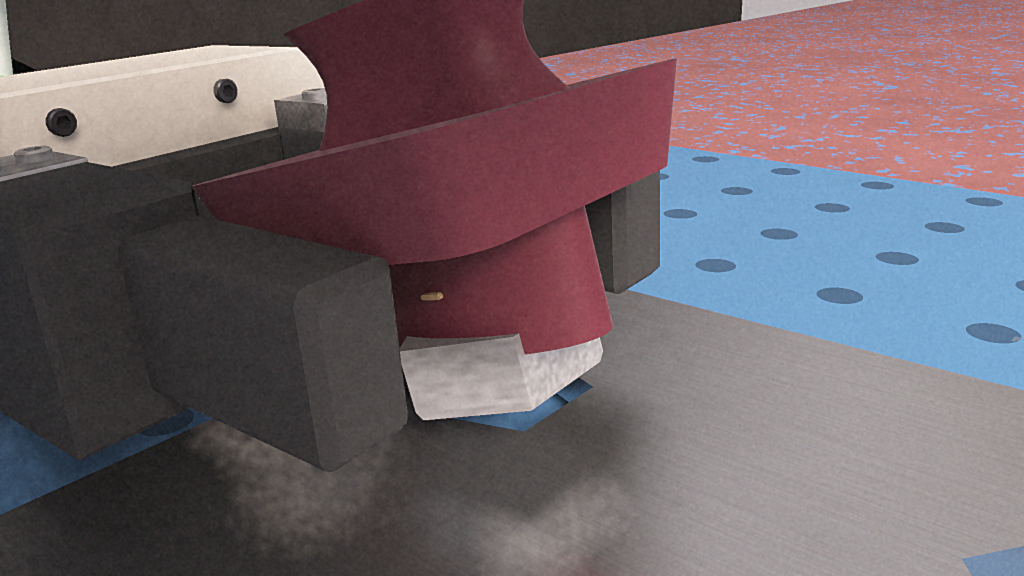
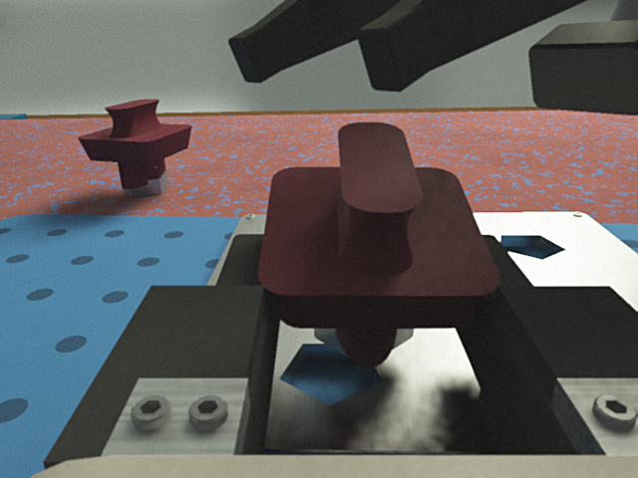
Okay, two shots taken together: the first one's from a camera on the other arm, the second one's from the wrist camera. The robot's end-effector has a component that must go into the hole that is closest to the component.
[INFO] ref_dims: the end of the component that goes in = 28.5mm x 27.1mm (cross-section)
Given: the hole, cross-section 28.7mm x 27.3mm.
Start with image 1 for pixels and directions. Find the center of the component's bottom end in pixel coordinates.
(506, 382)
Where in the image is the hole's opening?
(502, 386)
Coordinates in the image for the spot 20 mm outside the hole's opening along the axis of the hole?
(496, 273)
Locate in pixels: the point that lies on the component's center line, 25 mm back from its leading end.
(462, 220)
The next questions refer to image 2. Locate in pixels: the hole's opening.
(330, 368)
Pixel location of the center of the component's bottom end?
(362, 327)
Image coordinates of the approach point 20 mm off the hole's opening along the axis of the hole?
(329, 308)
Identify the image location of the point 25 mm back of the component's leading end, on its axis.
(367, 263)
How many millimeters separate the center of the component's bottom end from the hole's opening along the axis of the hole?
7.6 mm
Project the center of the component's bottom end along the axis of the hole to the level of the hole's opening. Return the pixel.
(362, 349)
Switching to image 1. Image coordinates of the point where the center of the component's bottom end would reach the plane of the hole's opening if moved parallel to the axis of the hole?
(508, 426)
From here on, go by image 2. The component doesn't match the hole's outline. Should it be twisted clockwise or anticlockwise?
clockwise
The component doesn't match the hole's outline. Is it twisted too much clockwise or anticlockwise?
anticlockwise
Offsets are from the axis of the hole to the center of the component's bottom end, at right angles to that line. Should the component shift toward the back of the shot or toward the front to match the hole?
Toward the front
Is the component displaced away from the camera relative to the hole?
Yes
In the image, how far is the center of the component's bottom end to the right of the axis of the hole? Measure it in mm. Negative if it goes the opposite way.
9.1
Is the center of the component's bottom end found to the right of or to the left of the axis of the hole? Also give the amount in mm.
9.1 mm right
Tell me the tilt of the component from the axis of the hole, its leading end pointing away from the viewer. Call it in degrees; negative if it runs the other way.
14.5
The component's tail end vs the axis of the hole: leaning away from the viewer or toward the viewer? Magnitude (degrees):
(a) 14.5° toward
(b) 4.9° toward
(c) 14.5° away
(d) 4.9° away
a
